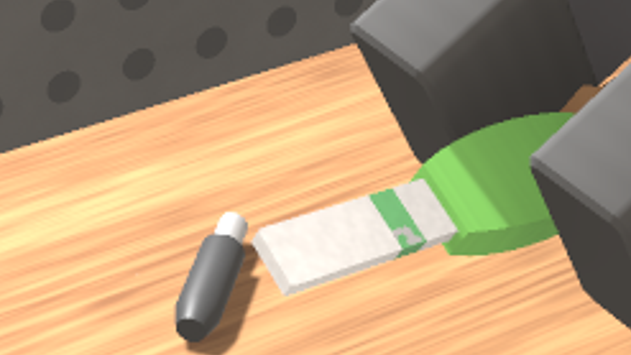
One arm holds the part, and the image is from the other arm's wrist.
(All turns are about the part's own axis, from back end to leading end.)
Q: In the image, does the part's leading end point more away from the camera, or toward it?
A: toward

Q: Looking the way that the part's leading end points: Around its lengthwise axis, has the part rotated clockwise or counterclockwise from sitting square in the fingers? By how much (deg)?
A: 23 degrees counterclockwise
